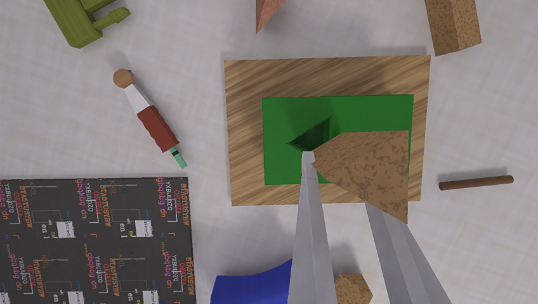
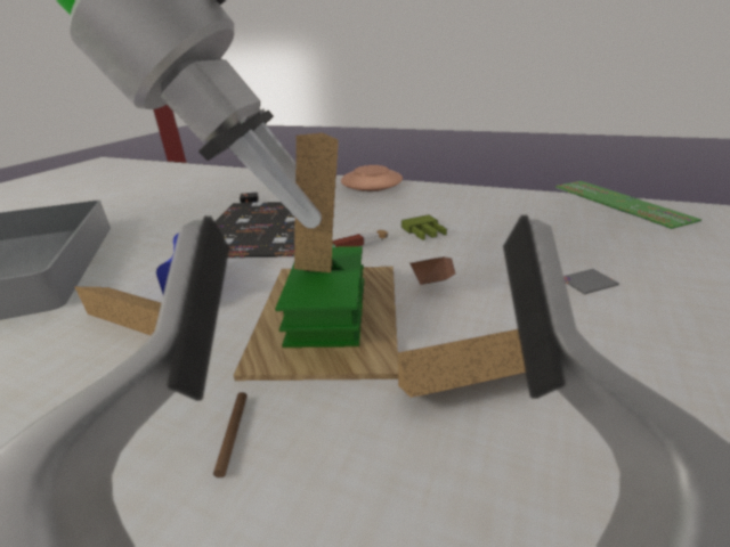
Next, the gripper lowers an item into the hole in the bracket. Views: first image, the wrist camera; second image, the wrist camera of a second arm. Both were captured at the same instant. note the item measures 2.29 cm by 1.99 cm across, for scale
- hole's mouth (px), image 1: (316, 142)
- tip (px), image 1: (329, 155)
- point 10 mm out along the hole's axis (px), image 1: (319, 145)
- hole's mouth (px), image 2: (325, 264)
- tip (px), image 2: (314, 266)
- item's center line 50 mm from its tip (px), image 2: (317, 189)
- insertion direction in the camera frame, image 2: [0.04, 0.87, 0.49]
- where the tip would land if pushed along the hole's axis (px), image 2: (314, 269)
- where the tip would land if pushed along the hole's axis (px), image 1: (328, 154)

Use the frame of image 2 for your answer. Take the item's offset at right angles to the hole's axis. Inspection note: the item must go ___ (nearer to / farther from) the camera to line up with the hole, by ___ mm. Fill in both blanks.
Farther from, 4.9 mm

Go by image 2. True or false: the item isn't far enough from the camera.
True

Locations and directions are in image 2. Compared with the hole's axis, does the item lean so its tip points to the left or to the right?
left

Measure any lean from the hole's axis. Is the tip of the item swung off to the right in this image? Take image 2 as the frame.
No.

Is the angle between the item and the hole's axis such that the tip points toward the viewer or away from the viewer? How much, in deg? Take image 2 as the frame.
toward, 1°

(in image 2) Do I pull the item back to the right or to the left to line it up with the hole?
right

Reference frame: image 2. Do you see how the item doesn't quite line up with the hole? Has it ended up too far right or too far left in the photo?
It's ended up too far left.
